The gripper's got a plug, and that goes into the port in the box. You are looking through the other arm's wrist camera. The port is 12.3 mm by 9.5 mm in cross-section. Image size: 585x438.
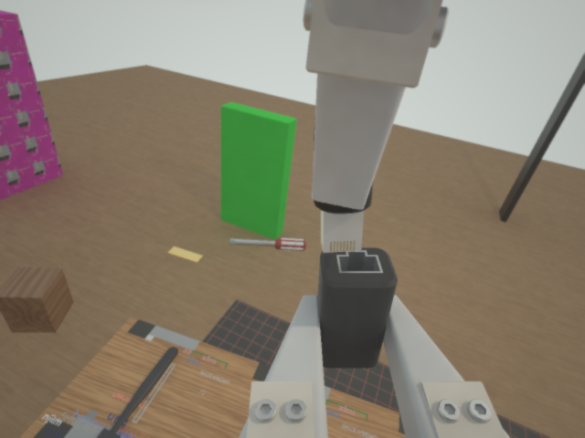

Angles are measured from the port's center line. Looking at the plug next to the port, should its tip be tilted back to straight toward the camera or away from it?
Its tip should be tilted back away from the camera.

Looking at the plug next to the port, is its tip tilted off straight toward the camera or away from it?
Its tip is tilted off toward the camera.

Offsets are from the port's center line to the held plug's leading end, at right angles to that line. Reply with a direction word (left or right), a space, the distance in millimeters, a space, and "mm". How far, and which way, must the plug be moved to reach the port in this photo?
right 6.5 mm

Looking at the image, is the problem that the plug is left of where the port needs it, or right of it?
It's left of it.

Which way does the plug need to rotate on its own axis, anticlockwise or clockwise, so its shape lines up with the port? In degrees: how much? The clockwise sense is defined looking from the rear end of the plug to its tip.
clockwise, 2.6°

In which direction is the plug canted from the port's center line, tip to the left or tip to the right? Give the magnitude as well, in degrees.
right, 3.3°
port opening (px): [359, 263]
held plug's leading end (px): [340, 246]
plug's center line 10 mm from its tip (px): [341, 218]
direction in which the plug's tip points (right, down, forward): [0.03, 0.88, 0.47]
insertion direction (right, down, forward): [0.00, 0.82, 0.57]

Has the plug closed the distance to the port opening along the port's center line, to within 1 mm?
no
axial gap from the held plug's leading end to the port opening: 6.7 mm
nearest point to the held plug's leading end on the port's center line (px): [361, 247]
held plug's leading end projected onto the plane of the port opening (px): [338, 262]
